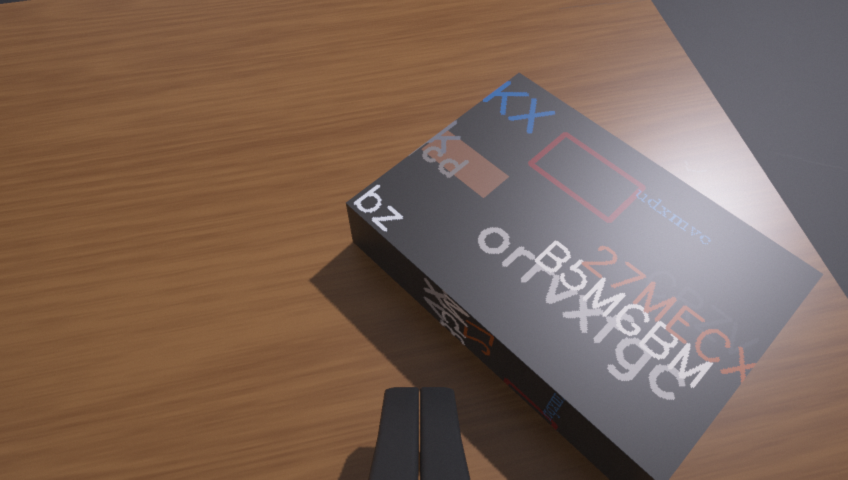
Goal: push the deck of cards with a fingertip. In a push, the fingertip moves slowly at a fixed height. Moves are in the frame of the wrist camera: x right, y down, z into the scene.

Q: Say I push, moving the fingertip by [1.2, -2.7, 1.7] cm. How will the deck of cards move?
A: It slides, and turns clockwise by about 15° (seen from above).

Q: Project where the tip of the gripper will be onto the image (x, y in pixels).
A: [470, 258]

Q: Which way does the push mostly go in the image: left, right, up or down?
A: up

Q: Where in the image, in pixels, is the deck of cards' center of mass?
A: [568, 256]
